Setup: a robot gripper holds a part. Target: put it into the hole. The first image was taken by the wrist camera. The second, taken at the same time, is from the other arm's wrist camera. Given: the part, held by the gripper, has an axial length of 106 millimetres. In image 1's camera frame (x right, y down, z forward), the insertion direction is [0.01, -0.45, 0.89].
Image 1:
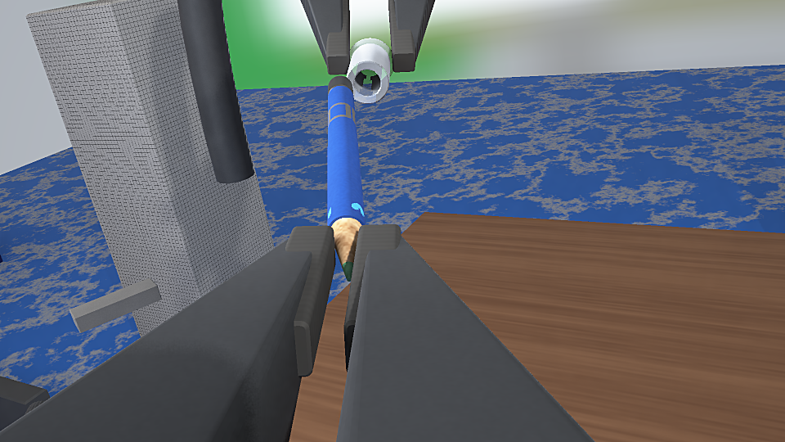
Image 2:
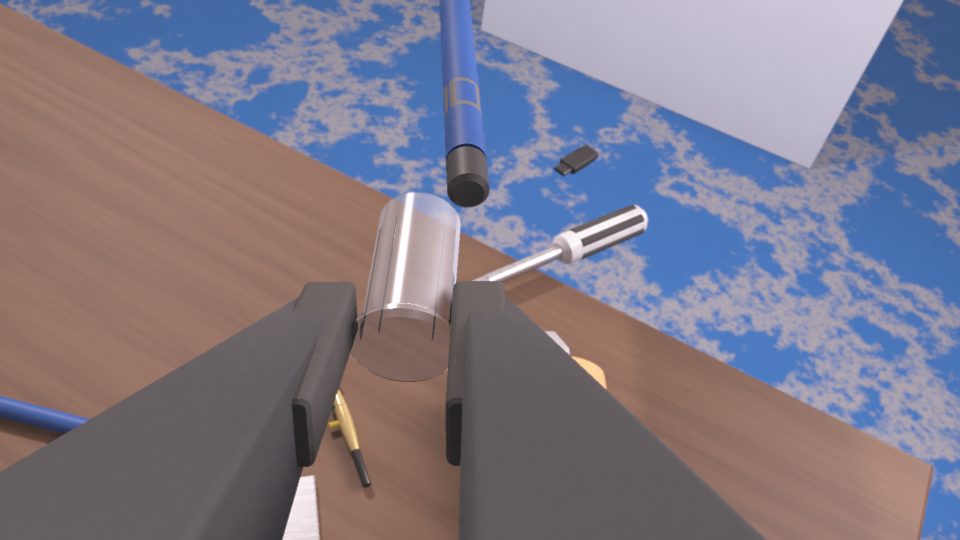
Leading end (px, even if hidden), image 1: (340, 86)
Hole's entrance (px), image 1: (367, 83)
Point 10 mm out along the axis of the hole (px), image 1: (366, 91)
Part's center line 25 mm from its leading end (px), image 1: (341, 115)
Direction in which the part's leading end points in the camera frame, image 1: [-0.08, -0.49, 0.87]
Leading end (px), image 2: (468, 193)
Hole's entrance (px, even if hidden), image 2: (420, 222)
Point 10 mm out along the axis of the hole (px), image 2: (425, 186)
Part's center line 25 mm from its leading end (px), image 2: (463, 120)
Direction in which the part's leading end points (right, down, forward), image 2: [0.05, 0.66, -0.75]
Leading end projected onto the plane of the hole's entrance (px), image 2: (466, 219)
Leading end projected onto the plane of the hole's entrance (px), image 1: (341, 81)

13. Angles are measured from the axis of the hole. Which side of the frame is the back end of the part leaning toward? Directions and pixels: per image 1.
Right

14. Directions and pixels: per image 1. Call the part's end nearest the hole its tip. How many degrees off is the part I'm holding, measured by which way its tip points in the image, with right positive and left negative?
-6°

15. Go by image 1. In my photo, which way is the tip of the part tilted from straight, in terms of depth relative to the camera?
Toward the camera

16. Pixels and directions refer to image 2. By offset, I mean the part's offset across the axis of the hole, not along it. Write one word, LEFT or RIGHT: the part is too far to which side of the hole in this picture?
RIGHT
